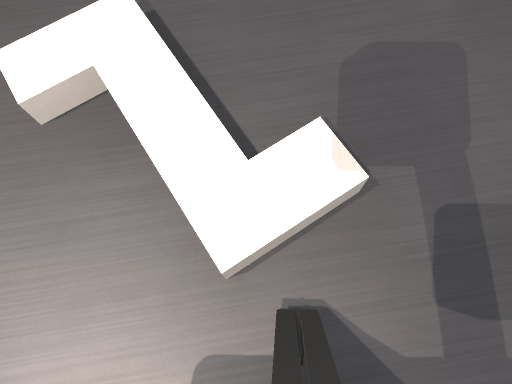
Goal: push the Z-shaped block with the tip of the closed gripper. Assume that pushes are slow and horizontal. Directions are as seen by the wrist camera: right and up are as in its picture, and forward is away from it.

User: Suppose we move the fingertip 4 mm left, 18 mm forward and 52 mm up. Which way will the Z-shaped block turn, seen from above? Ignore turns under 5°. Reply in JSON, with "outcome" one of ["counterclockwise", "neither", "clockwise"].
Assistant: {"outcome": "counterclockwise"}

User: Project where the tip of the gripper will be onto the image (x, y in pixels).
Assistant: (279, 159)

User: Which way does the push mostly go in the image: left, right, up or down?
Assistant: up

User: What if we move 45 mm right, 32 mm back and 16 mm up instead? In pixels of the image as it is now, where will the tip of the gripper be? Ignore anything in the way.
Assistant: (499, 289)
